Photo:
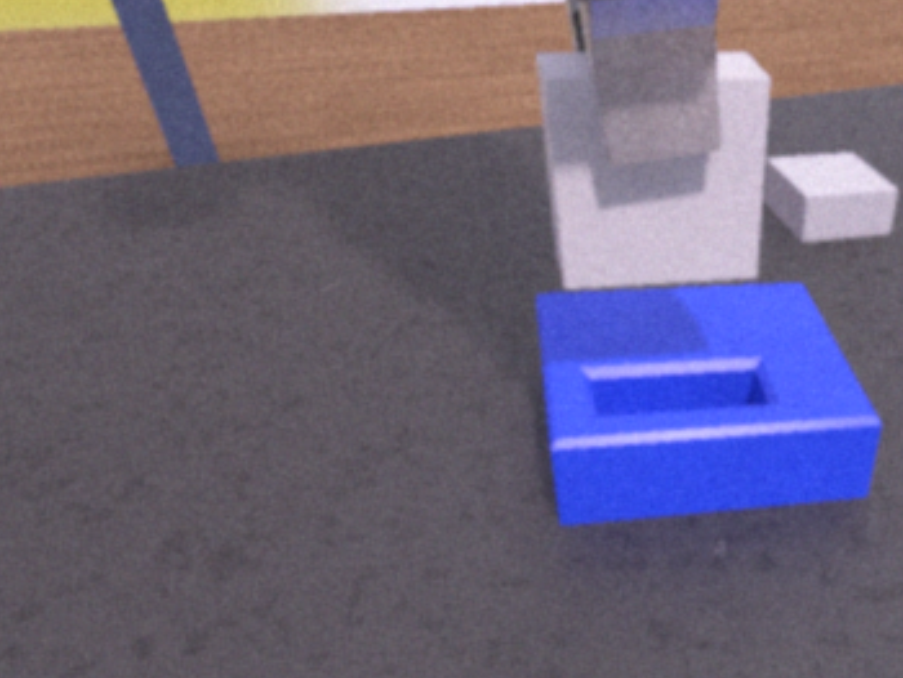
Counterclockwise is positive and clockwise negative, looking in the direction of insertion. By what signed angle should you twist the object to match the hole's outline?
-3°

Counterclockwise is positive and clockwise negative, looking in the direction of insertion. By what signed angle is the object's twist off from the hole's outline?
+3°

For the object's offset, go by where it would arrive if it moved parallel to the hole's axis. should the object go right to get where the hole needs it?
yes

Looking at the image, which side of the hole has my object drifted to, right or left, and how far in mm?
Left, 5.3 mm

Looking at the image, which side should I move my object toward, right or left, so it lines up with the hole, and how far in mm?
Right, 5.3 mm
